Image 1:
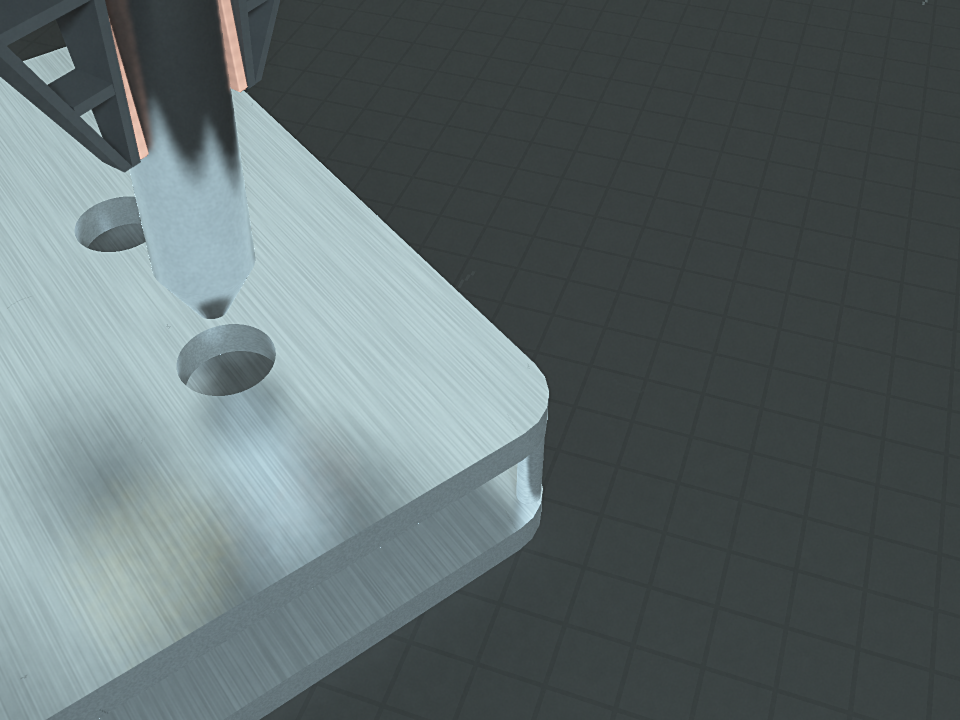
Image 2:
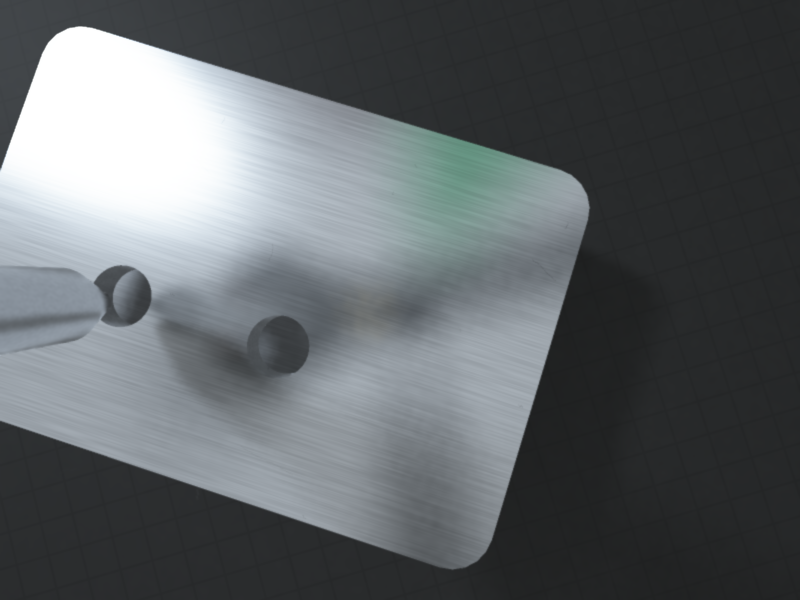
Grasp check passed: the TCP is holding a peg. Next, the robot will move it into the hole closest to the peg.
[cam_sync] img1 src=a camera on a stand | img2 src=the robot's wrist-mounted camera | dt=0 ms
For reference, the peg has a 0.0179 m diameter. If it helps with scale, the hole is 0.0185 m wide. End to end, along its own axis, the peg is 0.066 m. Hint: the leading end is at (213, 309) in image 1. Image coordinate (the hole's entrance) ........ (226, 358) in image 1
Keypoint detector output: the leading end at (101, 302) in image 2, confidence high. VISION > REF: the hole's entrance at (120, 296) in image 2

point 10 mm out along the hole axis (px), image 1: (216, 321)
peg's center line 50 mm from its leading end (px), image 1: (164, 52)
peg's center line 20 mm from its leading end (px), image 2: (17, 308)
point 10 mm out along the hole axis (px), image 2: (88, 294)
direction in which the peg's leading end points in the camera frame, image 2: [-0.02, -0.06, 1.00]
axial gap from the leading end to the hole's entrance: 10 mm
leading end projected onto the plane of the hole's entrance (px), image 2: (130, 303)
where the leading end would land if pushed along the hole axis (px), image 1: (222, 345)

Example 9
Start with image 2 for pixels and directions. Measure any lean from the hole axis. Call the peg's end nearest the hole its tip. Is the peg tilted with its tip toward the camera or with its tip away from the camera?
It's tilted 2° with its tip away from the camera.

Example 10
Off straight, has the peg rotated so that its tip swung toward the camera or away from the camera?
Away from the camera

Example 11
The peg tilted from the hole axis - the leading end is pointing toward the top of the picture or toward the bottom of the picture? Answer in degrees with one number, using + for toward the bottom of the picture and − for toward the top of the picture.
-6

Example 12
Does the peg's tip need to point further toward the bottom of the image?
Yes

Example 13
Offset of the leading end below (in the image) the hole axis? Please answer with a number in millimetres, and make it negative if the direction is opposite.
2

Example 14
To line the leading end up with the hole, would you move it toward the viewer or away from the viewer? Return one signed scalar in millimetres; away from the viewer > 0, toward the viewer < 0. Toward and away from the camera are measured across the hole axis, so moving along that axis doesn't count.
3

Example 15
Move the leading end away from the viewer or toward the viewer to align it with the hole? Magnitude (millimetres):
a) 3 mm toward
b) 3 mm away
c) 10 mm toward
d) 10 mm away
b
